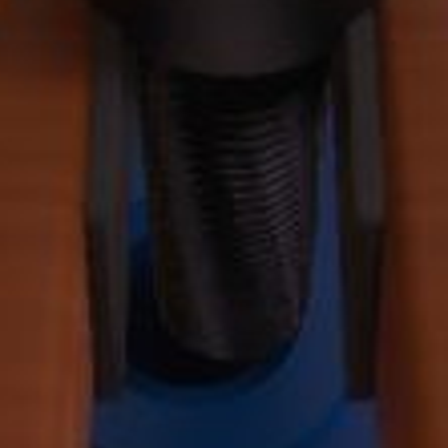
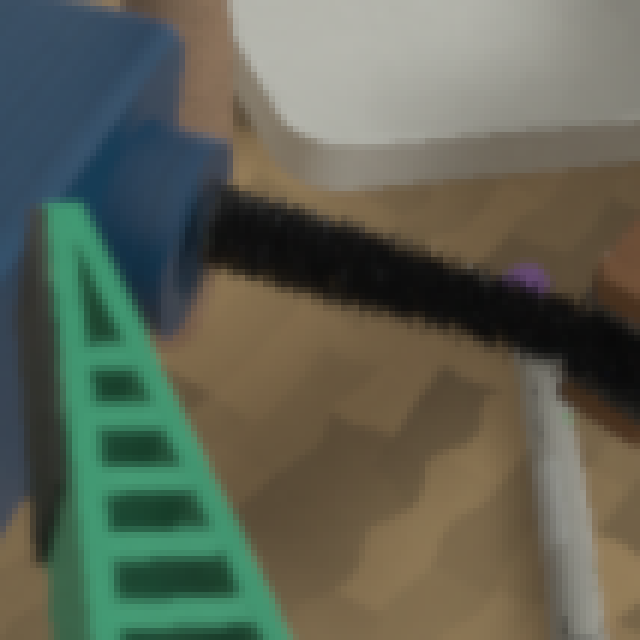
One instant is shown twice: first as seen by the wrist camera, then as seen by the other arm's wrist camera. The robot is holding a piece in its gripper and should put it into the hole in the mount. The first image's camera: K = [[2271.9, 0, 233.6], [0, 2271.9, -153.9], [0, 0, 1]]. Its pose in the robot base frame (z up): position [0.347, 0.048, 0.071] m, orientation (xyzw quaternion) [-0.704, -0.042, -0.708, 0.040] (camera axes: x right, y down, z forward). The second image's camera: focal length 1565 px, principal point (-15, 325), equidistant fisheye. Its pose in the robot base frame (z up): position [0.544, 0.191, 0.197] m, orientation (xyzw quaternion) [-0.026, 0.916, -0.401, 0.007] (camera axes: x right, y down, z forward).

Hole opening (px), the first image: (192, 294)
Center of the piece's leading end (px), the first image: (233, 288)
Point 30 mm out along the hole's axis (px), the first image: (187, 149)
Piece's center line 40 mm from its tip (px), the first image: (233, 86)
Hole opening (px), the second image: (198, 240)
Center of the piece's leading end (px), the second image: (213, 224)
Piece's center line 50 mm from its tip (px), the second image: (588, 339)
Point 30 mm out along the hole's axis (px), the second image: (419, 308)
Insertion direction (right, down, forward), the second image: [-0.90, -0.30, 0.31]
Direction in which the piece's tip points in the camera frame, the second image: [-0.91, -0.29, 0.30]
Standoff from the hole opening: 2 mm
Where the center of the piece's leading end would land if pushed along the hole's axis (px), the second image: (200, 220)
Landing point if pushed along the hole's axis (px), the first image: (233, 295)
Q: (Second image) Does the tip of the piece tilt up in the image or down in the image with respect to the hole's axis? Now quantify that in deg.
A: 0°
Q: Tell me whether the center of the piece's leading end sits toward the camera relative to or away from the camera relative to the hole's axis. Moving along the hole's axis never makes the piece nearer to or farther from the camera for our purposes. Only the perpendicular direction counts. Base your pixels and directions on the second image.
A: Toward
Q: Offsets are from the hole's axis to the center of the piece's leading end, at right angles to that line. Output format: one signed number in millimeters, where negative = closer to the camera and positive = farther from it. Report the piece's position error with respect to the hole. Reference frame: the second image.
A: -2
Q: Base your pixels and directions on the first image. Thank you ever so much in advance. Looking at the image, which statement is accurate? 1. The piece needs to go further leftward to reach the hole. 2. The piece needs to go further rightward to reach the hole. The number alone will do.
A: 1
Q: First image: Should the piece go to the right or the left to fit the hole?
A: It should go to the left.
